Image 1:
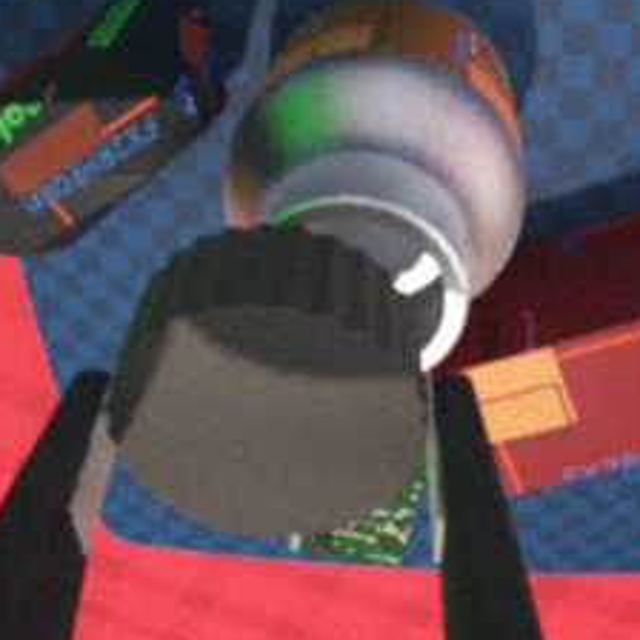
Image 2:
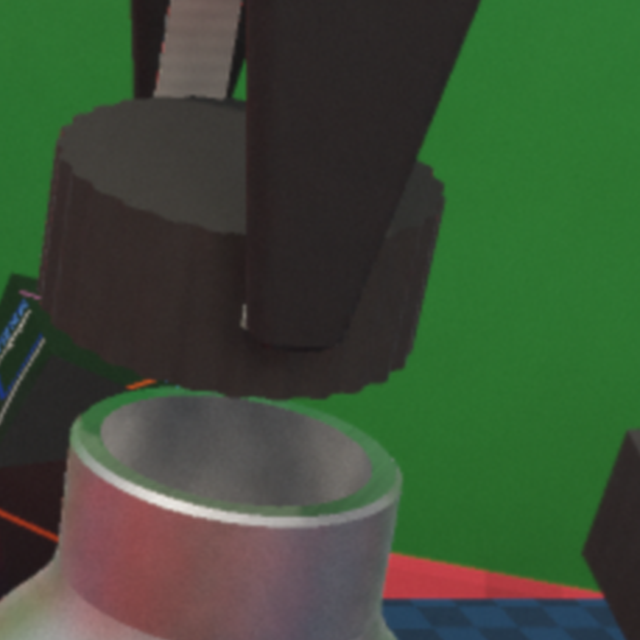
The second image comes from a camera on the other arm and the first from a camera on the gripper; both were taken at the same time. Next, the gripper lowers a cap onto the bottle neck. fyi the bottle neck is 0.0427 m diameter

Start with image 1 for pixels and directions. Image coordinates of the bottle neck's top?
(351, 301)
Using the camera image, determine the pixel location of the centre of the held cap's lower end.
(275, 348)
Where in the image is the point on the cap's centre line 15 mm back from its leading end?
(268, 407)
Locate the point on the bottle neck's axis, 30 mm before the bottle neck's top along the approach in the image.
(329, 411)
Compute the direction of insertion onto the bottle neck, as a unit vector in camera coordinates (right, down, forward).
[0.11, -0.54, 0.84]
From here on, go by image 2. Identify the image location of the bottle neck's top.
(234, 447)
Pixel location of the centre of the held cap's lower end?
(222, 310)
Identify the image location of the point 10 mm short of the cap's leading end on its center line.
(233, 242)
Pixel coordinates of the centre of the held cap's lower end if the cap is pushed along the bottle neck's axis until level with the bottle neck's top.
(208, 412)
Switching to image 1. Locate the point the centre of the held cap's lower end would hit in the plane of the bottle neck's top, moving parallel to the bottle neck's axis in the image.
(290, 299)
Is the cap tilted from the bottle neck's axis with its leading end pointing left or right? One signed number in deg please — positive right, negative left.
-6
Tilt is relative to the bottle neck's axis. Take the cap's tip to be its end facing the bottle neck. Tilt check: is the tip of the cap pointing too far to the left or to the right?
left
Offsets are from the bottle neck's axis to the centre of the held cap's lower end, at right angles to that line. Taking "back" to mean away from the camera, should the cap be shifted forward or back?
forward
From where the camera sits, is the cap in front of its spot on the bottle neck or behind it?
behind
